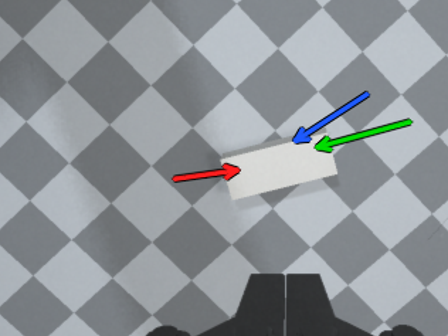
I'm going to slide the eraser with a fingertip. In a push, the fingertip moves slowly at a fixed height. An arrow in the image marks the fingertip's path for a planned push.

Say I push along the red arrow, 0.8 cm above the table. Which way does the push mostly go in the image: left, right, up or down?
right

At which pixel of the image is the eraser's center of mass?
(279, 163)

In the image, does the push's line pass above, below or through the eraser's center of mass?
Through it

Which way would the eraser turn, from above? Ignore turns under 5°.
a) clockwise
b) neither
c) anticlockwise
b
